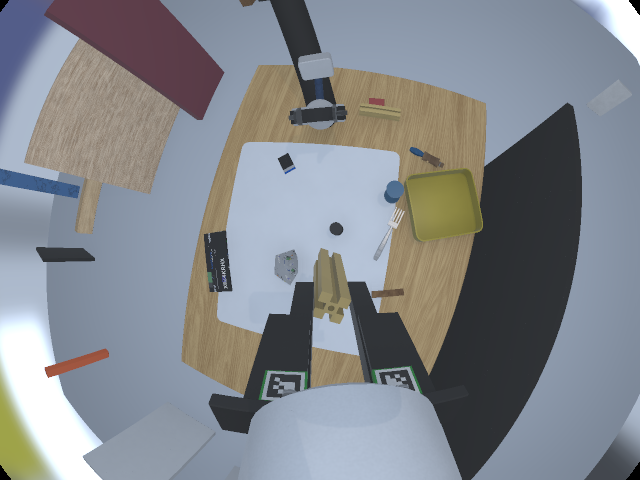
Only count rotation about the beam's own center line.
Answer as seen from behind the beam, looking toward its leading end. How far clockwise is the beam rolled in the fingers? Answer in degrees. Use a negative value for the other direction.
20

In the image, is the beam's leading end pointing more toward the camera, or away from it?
away

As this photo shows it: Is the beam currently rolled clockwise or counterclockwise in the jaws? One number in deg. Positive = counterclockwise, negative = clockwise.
-20

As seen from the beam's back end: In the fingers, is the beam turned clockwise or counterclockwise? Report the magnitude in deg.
clockwise, 20°
